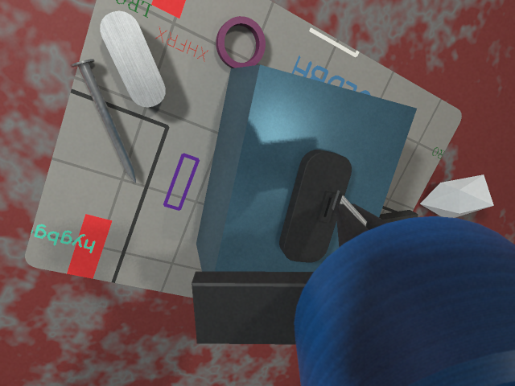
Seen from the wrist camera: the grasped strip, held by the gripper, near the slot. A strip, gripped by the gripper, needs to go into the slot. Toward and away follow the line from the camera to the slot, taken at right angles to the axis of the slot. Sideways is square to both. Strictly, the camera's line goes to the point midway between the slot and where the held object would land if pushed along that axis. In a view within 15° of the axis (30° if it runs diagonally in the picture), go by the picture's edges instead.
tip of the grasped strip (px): (335, 199)
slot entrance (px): (328, 207)
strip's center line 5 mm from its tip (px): (337, 202)
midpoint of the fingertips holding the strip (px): (345, 208)
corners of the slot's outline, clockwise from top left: (329, 197), (332, 198), (326, 217), (324, 217)
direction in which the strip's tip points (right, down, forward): [0.02, -0.25, 0.97]
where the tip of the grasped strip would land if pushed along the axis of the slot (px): (332, 197)
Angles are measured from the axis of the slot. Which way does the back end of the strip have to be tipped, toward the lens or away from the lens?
Away from the lens
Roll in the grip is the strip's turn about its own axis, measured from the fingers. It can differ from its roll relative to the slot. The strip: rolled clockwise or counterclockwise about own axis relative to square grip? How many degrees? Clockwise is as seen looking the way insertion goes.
clockwise, 14 deg
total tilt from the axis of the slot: 17 deg
